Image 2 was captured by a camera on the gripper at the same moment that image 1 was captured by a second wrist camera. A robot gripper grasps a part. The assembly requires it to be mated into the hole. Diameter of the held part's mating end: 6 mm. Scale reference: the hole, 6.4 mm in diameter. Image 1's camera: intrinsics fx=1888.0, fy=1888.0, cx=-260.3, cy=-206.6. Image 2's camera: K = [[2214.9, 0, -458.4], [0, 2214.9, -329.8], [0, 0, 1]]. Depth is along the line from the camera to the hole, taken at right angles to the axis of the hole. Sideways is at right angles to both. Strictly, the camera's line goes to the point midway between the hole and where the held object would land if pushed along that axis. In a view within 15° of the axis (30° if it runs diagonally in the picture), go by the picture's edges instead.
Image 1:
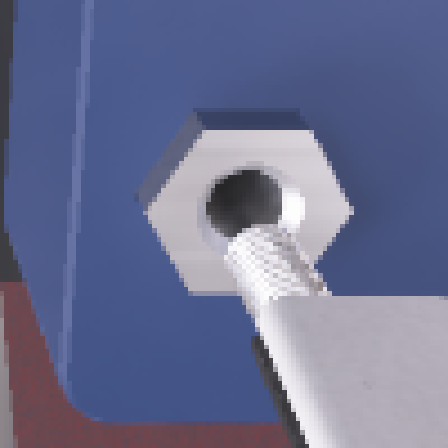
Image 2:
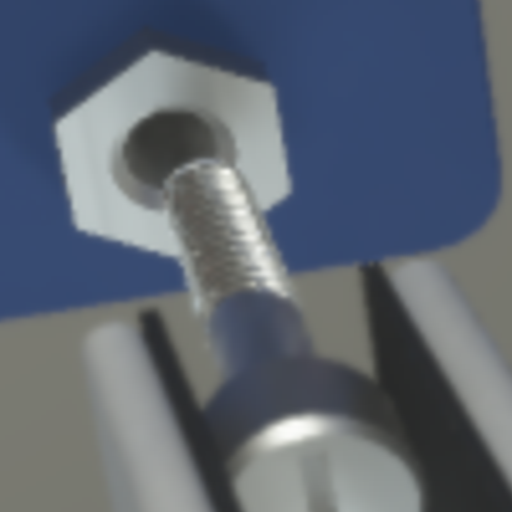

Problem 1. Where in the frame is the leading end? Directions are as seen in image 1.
[261, 256]
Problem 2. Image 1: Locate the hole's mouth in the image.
[249, 212]
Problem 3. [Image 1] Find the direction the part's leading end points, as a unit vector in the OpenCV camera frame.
[-0.04, -0.28, 0.96]
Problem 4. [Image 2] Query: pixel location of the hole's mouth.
[173, 158]
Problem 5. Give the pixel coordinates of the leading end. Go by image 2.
[206, 195]
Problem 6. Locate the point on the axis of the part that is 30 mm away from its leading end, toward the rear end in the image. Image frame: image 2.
[319, 501]
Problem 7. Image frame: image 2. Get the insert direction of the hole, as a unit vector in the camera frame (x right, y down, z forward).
[0.08, -0.33, 0.94]
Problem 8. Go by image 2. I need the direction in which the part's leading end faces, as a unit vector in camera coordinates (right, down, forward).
[0.08, -0.33, 0.94]
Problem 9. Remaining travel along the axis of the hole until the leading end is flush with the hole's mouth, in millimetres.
4.6 mm
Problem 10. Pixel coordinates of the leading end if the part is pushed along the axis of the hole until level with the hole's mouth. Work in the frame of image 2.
[192, 158]
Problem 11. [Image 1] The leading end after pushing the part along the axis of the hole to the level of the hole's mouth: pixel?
[244, 226]
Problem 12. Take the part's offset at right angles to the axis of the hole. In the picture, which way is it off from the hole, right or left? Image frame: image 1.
left
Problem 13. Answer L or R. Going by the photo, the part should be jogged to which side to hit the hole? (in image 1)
R
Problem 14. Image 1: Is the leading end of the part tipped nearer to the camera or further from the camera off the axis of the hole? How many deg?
0.0°
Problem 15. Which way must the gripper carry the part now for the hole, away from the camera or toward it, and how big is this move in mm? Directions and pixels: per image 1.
Toward the camera, 0.9 mm.
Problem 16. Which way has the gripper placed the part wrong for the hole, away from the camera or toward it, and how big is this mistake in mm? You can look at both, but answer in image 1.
Away from the camera, 0.9 mm.
